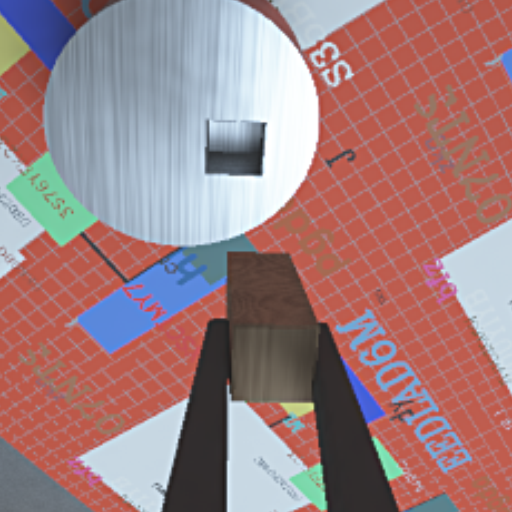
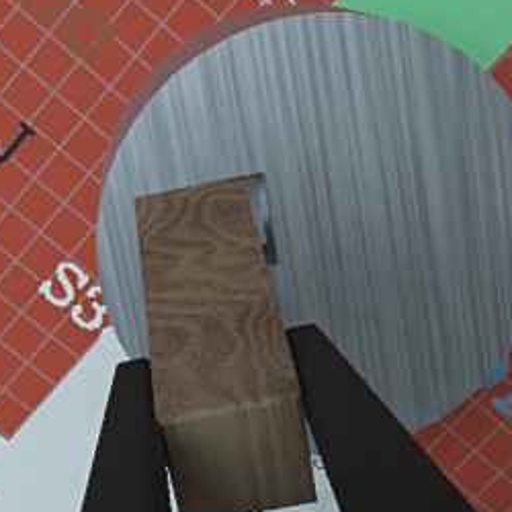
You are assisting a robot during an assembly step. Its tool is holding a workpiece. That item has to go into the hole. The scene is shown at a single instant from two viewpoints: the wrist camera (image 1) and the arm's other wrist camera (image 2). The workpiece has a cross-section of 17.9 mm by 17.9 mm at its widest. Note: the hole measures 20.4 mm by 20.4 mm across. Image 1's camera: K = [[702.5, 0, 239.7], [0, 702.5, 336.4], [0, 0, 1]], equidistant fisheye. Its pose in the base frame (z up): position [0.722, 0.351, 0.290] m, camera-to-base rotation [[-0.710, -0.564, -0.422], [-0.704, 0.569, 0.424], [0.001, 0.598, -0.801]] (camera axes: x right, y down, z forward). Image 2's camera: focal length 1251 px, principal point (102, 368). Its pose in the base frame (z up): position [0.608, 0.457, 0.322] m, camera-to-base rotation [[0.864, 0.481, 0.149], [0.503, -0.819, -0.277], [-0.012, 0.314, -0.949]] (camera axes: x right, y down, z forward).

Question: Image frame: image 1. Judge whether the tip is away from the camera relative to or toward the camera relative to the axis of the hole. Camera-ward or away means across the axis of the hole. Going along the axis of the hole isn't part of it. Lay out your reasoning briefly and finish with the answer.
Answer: Image 1: tip at (257, 281), hole at (235, 148)
Image 2: tip at (197, 232), hole at (224, 229)
Let g be the gap along the axis, d the offset away from image 1's camera, and s the offset to the right in image 1
s ≈ 6.4 mm
In image 1 it looks 38.5 mm out along the axis: 0.36 g + 0.93 d - 0.03 s = 38.5
In image 2 it looks -1.3 mm out along the axis: 0.22 g - 0.97 d - 0.12 s = -1.3
Solving: g = 66.9 mm, d = 15.7 mm
=> Away

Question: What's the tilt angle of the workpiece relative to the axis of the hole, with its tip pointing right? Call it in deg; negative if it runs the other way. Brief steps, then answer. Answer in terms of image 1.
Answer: Tip at (257, 281)
50 mm back along its center line: (270, 344)
If it were straight, that would be at (261, 394)
The difference has a component of 8.6 px right
At about 4.34 px/mm, that's 8.6 / 4.34 = 2.0 mm
Its tail end leans asin(2.0 / 50) = 2° that way, so its tip points left
=> -2

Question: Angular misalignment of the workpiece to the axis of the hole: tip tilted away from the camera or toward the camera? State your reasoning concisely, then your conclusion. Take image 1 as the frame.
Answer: Tip at (257, 281)
50 mm back along its center line: (270, 344)
If it were straight, that would be at (261, 394)
The difference has a component of 45.3 px toward the camera
At about 3.35 px/mm, that's 45.3 / 3.35 = 13.5 mm
Its tail end leans asin(13.5 / 50) = 16° that way, so its tip points away from the camera
=> Away
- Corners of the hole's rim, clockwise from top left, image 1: (207, 121), (265, 123), (261, 175), (206, 172)
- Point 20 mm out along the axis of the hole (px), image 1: (234, 169)
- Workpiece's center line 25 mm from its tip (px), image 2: (211, 310)
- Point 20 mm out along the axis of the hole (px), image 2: (232, 249)
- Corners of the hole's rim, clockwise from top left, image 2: (170, 193), (262, 174), (278, 264), (187, 282)
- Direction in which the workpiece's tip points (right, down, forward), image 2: [-0.02, -0.56, 0.83]
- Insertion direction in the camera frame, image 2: [0.01, -0.31, 0.95]
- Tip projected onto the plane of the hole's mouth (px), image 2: (178, 168)
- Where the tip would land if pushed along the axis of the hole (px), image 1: (253, 187)
